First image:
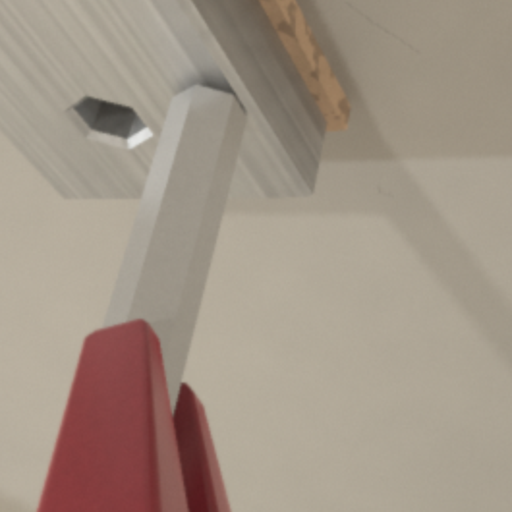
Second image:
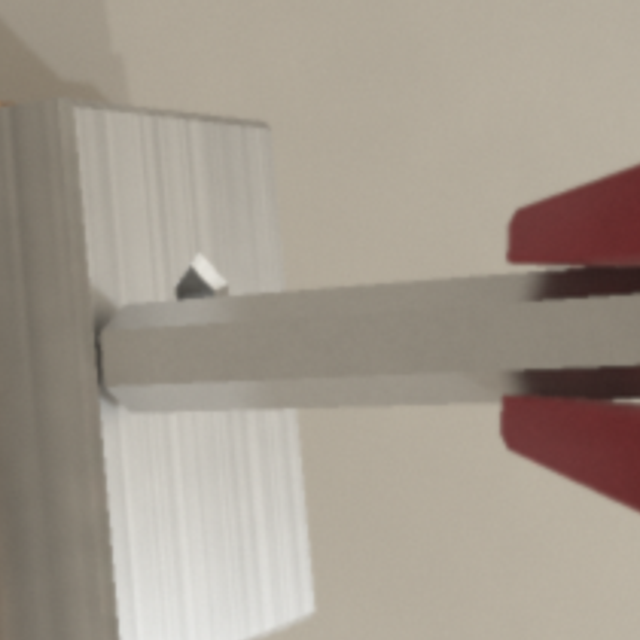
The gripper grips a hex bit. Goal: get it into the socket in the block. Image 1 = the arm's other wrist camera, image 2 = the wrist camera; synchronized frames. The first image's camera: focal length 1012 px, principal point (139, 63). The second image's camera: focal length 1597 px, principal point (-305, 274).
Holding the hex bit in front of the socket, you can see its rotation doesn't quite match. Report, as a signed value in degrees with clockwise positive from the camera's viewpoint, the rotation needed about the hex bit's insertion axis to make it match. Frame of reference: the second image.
-3 degrees
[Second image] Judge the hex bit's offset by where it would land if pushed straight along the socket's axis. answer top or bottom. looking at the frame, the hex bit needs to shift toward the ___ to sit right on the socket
top
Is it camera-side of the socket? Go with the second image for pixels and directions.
Yes.
